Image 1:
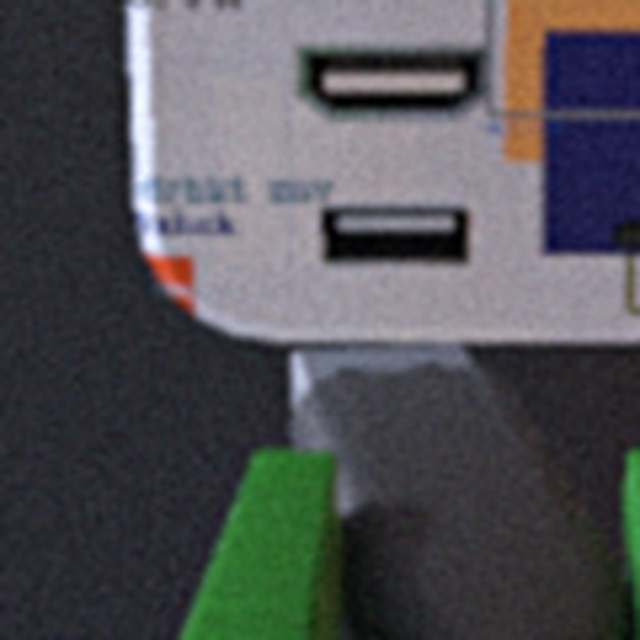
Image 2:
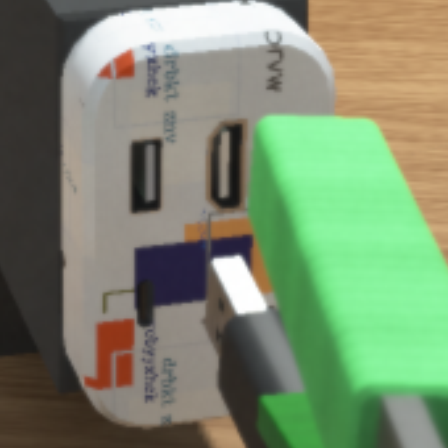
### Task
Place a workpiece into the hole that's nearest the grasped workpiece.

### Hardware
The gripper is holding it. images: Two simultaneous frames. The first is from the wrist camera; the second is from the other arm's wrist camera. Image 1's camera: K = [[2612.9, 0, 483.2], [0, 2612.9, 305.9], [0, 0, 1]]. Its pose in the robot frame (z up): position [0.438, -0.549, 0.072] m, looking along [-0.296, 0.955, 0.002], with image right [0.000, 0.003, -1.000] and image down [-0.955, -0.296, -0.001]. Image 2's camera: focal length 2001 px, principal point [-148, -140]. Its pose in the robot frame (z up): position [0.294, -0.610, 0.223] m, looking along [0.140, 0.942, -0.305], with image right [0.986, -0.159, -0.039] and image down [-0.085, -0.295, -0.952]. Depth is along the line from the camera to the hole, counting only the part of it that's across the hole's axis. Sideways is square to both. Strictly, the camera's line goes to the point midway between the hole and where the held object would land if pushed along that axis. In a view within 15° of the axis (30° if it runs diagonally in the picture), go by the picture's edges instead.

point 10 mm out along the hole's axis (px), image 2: [165, 205]
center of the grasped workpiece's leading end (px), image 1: [377, 375]
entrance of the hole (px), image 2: [145, 176]
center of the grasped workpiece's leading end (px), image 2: [222, 291]
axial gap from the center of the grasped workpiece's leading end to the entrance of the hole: 36.0 mm
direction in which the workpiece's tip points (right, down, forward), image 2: [-0.16, -0.47, 0.87]
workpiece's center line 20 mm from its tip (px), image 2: [271, 392]
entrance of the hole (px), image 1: [395, 235]
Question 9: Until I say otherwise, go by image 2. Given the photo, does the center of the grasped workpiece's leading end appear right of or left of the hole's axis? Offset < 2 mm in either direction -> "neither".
neither
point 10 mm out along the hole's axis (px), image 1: [390, 269]
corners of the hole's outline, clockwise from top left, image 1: [320, 207], [468, 207], [468, 263], [321, 263]
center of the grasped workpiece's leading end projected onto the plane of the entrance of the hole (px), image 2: [144, 176]
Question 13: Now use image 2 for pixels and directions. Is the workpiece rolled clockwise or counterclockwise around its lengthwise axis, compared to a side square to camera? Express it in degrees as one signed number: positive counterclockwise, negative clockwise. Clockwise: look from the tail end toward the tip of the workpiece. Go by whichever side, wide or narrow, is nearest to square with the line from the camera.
-24
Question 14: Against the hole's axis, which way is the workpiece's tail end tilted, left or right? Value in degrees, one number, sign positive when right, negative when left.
-6
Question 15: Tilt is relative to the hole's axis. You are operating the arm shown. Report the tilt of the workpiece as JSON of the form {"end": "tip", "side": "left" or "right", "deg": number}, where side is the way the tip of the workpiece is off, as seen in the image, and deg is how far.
{"end": "tip", "side": "right", "deg": 6}
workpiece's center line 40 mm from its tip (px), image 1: [482, 599]
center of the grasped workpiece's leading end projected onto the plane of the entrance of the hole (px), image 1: [394, 237]
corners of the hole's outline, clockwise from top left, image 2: [130, 141], [161, 138], [160, 210], [130, 213]
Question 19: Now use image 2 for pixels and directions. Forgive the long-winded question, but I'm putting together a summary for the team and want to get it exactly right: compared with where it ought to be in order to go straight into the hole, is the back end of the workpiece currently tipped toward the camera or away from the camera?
Away
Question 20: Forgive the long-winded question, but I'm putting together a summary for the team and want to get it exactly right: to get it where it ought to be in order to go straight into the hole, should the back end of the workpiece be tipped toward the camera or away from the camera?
Toward
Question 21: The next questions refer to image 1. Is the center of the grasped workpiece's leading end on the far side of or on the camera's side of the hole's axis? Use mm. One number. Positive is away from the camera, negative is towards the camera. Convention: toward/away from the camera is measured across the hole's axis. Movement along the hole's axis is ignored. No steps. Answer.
0.2
